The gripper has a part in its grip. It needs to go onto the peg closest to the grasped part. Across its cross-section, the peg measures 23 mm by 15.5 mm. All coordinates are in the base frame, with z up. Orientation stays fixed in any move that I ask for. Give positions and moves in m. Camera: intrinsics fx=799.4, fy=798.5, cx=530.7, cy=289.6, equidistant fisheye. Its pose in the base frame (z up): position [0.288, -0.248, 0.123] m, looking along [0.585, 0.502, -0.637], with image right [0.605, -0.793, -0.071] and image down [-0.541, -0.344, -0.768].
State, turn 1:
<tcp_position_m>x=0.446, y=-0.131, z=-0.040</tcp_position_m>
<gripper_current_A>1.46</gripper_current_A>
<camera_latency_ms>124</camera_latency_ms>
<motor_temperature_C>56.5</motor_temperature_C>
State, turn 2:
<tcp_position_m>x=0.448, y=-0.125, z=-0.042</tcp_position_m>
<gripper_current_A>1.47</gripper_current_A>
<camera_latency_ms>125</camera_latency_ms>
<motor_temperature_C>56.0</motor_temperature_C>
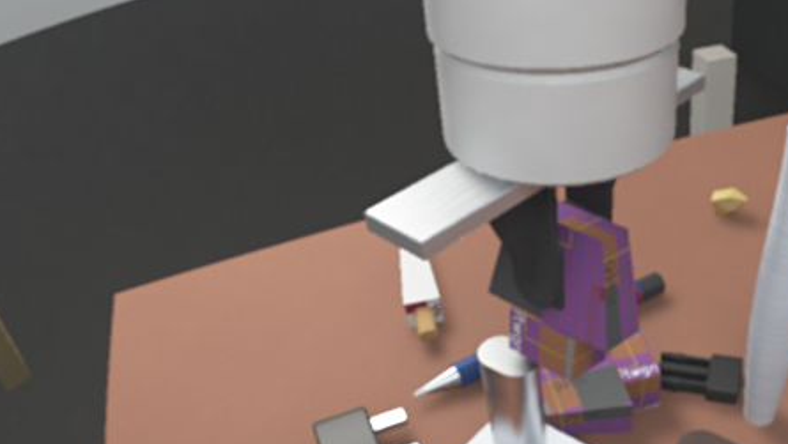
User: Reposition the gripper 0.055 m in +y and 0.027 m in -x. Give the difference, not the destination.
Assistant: x=-0.027, y=0.055, z=0.000
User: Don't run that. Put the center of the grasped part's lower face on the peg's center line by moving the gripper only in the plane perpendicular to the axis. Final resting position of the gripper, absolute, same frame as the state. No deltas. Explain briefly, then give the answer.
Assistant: Now at x=0.448, y=-0.125, z=-0.042
Move by x=-0.008, y=0.015, z=0.000
x: 0.448 - 0.008 = 0.440
y: -0.125 + 0.015 = -0.110
z: -0.042 + 0.000 = -0.042
Final answer: x=0.440, y=-0.110, z=-0.042
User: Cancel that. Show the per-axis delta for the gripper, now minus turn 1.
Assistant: x=0.002, y=0.006, z=-0.002
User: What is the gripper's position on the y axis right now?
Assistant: -0.125 m
